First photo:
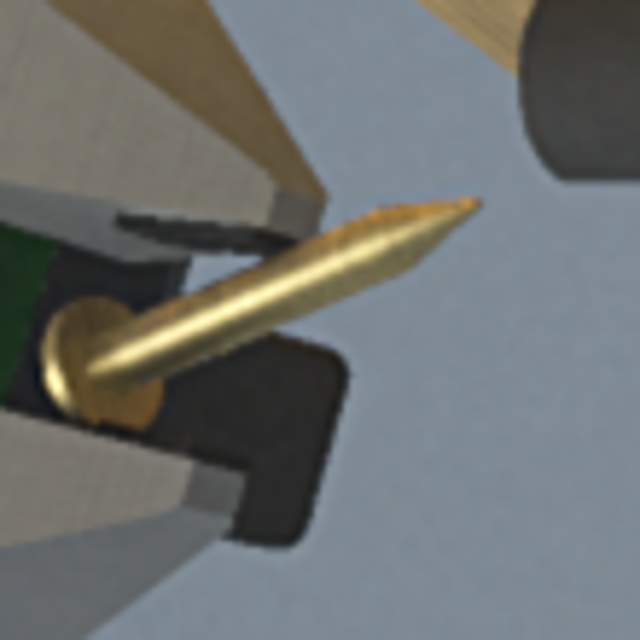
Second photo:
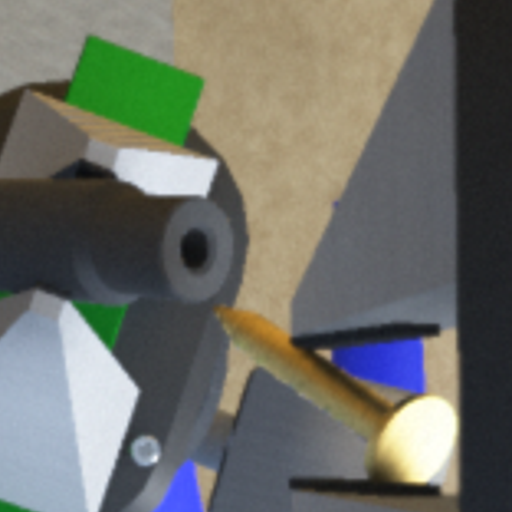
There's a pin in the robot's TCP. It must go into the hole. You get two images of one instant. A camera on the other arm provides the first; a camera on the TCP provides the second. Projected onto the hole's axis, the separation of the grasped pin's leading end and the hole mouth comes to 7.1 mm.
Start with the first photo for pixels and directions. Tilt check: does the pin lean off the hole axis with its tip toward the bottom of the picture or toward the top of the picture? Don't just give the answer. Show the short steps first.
Tip at [478, 202]
30 mm back along its center line: [123, 358]
If it were straight, that would be at [90, 206]
The difference has a component of 153.2 px toward the bottom of the picture
At about 15.11 px/mm, that's 153.2 / 15.11 = 10.1 mm
Its back end leans asin(10.1 / 30) = 20° that way, so its tip points toward the top of the picture
Answer: up
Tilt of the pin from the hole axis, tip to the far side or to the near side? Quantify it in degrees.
near side, 2 deg
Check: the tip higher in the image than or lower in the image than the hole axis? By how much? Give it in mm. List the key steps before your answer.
Tip at [478, 202], hole at [565, 80]
Gap along the axis ≈ 7.1 mm
Pushed straight in, it lands at [581, 201]
Its miss has a component of 121.3 px toward the bottom of the picture
Scale that way ≈ 17.07 px/mm
Offset = 121.3 / 17.07 = 7.1 mm
Answer: lower, 7.1 mm
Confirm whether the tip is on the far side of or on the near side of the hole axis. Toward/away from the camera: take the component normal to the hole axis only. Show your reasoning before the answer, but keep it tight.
The first photo: tip at [478, 202], hole at [565, 80]
The second photo: tip at [214, 307], hole at [198, 249]
Let g be the gap along the axis, d the offset away from the first photo's camera, and s the offset downward in the first photo
s ≈ 7.1 mm
In the first photo it looks 5.5 mm out along the axis: 0.88 g - 0.48 d + 0.02 s = 5.5
In the second photo it looks 6.1 mm across the axis (down is positive): -0.35 d + 0.94 s = 6.1
Solving: g = 7.0 mm, d = 1.6 mm
Answer: far side
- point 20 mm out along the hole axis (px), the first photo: [284, 91]
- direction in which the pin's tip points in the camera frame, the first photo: [0.82, -0.37, -0.43]
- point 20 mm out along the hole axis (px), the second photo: [337, 259]
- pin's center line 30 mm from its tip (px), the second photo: [397, 435]
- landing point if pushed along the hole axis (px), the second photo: [169, 302]
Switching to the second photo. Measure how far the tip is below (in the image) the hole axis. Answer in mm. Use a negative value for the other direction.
6.2
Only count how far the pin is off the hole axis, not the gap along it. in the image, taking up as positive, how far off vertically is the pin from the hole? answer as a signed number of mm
-6.2 mm
